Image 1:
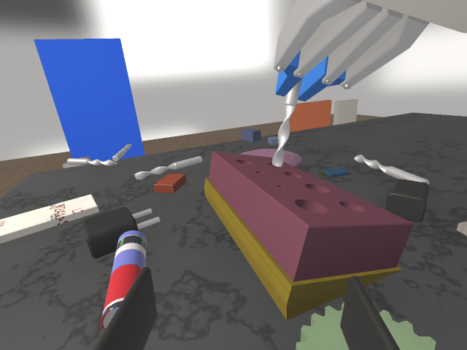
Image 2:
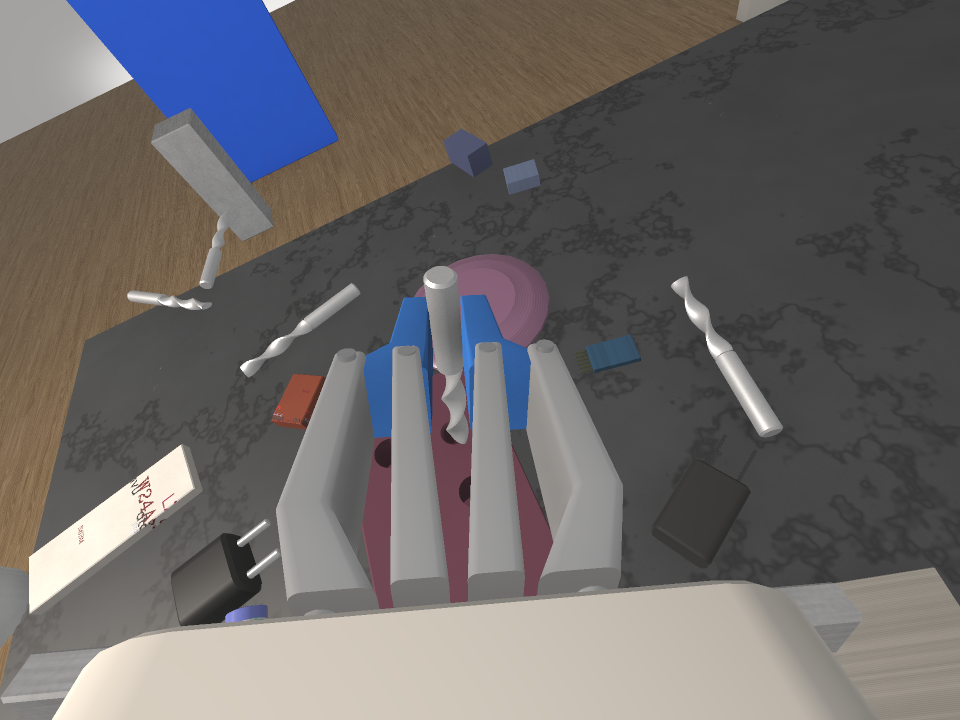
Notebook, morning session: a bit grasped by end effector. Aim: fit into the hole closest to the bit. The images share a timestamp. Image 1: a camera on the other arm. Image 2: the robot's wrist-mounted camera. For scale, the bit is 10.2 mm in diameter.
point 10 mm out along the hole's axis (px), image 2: (452,421)
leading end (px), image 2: (458,436)
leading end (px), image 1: (276,165)
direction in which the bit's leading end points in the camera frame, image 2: [0.02, 0.62, 0.78]
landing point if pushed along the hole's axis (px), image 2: (458,436)

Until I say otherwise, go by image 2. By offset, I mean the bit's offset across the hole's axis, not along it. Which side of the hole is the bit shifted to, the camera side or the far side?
The camera side, 2.7 mm.
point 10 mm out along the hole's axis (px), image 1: (276,154)
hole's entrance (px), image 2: (454,432)
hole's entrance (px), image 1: (274,164)
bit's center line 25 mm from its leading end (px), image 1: (282,138)
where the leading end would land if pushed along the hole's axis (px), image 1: (276,165)
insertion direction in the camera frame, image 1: [-0.17, 0.95, 0.26]
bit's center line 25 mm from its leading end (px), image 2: (454,407)
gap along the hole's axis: 0.2 mm

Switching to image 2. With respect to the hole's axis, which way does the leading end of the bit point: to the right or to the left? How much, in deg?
0.1° right

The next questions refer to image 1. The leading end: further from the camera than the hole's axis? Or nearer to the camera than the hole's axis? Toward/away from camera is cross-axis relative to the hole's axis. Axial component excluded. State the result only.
nearer

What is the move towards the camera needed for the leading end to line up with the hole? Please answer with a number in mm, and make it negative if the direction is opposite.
-1.9

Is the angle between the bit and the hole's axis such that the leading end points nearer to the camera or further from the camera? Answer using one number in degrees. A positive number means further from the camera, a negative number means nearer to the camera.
-0.3
